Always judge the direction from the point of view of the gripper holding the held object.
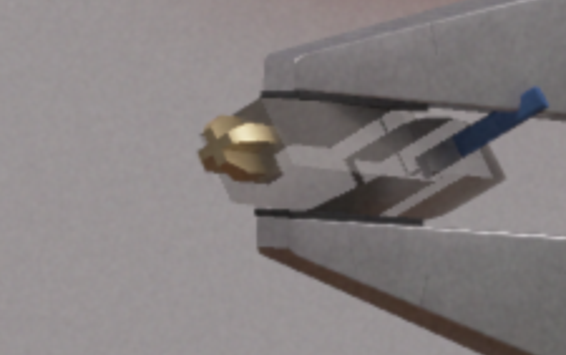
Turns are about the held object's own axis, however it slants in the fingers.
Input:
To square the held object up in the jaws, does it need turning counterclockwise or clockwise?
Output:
counterclockwise
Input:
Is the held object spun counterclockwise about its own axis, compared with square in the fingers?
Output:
no
